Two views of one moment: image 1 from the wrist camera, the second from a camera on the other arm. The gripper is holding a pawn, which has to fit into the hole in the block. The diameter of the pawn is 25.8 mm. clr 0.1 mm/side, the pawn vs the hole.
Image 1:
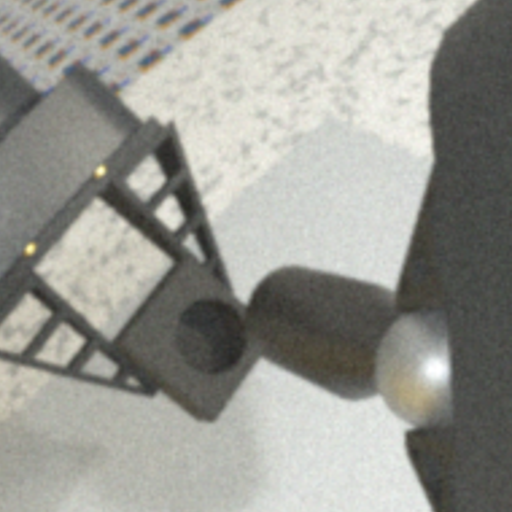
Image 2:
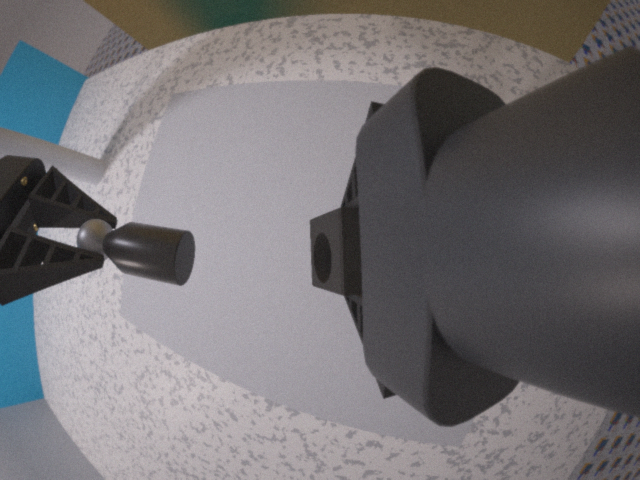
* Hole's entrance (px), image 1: (211, 335)
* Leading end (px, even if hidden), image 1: (290, 315)
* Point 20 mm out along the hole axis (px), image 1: (233, 330)
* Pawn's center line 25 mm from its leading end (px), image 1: (344, 335)
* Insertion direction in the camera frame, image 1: [-0.50, 0.09, 0.86]
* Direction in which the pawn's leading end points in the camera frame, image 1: [-0.55, -0.19, 0.82]
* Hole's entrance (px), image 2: (321, 257)
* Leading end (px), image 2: (185, 258)
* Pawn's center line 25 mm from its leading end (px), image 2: (141, 250)
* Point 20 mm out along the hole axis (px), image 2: (283, 259)
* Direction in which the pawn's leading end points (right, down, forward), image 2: [0.98, 0.14, 0.11]
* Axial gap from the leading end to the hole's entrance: 67.3 mm
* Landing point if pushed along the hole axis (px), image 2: (323, 254)
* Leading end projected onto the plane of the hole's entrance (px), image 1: (204, 336)

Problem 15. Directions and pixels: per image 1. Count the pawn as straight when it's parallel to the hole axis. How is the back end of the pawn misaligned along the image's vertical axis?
Tilted down

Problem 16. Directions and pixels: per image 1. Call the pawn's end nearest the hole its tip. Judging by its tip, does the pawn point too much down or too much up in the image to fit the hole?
up

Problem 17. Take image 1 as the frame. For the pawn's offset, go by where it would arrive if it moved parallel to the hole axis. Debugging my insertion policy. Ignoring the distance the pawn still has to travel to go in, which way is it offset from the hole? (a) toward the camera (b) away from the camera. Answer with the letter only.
a

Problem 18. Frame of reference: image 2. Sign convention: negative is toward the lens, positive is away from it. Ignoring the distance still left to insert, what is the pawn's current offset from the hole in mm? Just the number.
-2.0

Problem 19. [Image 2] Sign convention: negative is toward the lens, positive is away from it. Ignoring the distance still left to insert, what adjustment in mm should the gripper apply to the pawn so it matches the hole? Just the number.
2.0
